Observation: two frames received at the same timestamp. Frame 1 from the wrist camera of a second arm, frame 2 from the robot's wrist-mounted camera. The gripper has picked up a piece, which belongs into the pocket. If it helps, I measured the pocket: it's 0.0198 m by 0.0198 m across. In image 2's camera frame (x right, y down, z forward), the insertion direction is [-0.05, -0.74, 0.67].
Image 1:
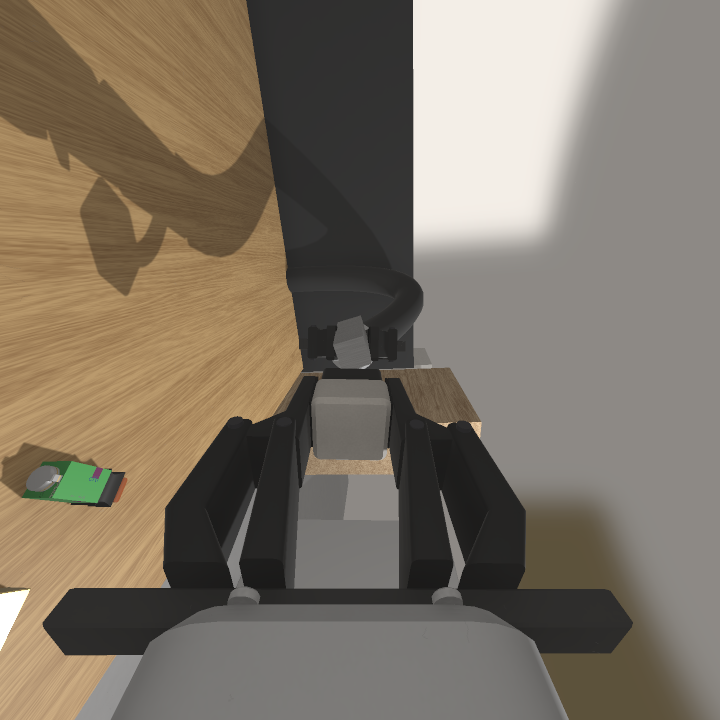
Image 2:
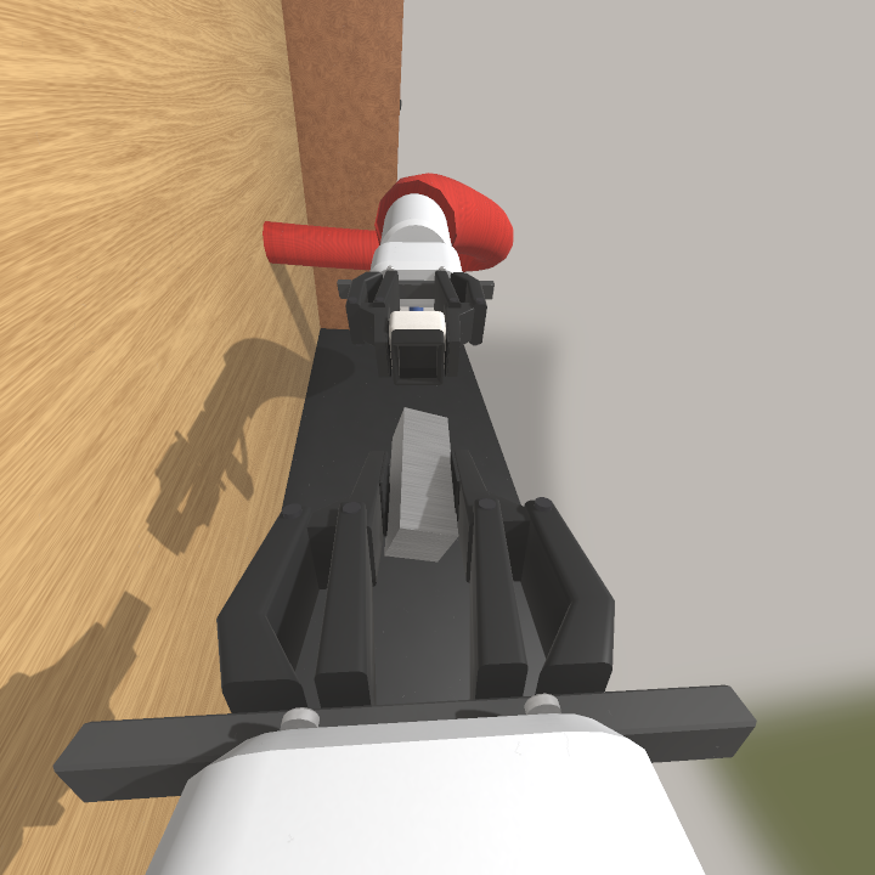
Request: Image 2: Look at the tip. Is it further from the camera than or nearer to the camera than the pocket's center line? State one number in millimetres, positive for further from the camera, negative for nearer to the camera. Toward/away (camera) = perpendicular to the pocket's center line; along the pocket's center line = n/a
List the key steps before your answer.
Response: Tip at (419, 428), pocket at (418, 365)
Gap along the axis ≈ 42.1 mm
Pushed straight in, it lands at (418, 368)
Its miss has a component of 3.8 px further from the camera
Scale that way ≈ 1.62 px/mm
Offset = 3.8 / 1.62 = 2.3 mm
Final answer: 2.3
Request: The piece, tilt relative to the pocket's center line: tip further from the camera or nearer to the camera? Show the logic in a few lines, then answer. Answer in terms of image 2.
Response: If it were straight, the piece would be seen about 46° from end-on
It's seen about 44° from end-on
Its tail end leans 46 - 44 = 2° nearer to the camera, so its tip points further from the camera
Final answer: further
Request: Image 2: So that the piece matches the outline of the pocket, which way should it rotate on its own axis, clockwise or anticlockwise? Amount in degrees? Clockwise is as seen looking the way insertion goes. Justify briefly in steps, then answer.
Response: Across its tip, its midline runs from (398, 423) to (439, 432)
Matched to the pocket, that would run from (397, 428) to (441, 427)
So it's rolled about 19° clockwise
Final answer: anticlockwise, 19 deg
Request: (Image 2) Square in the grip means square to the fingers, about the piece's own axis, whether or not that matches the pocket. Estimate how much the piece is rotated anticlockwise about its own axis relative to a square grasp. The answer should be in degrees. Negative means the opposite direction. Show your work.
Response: Across its tip, its midline runs from (398, 423) to (439, 432)
Square in the fingers, that would run from (397, 428) to (441, 427)
So it's rolled about 19° clockwise
Final answer: -19
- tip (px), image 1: (352, 354)
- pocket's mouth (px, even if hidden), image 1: (351, 393)
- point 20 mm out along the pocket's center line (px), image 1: (352, 374)
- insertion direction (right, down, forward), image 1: [0.01, 0.40, -0.91]
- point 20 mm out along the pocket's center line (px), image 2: (418, 390)
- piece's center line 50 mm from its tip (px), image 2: (420, 534)
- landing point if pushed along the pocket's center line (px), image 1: (351, 389)
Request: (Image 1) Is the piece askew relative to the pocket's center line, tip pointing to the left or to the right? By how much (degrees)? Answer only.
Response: 0 deg
